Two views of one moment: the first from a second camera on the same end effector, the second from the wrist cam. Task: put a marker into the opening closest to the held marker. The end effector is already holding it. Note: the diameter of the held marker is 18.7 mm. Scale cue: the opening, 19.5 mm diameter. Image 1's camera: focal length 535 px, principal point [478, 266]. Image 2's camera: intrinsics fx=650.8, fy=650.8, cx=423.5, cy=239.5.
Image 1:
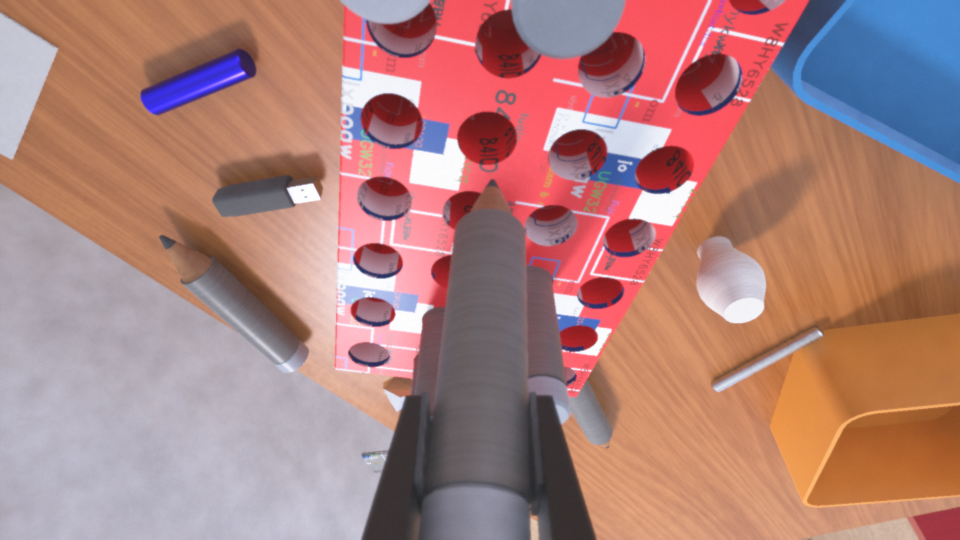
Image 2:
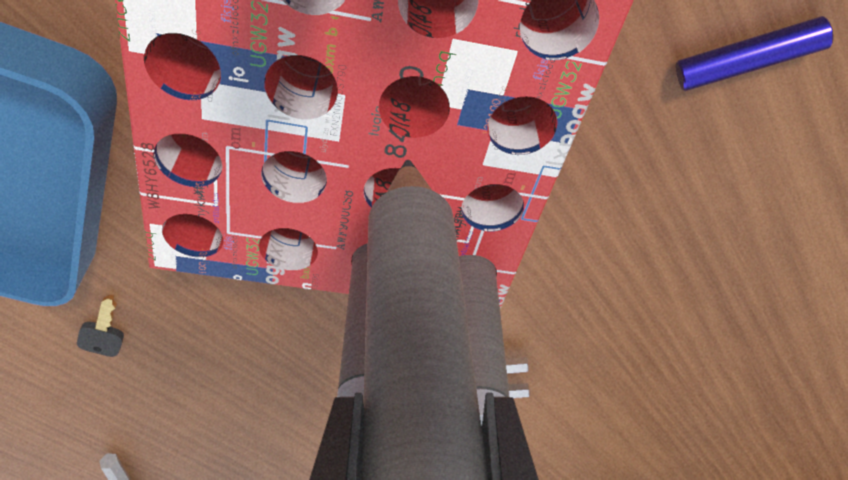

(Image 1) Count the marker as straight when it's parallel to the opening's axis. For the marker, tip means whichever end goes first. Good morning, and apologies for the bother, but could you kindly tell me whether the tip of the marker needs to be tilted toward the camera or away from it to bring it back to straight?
Away
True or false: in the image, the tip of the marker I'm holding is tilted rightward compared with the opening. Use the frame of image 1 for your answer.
True
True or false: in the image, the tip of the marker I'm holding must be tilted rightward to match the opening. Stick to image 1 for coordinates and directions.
False
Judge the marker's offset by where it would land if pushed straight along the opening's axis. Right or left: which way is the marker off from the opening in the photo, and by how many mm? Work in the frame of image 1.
Right, 1 mm
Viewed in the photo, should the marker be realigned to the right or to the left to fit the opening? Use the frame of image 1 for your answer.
Left
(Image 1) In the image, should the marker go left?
Yes
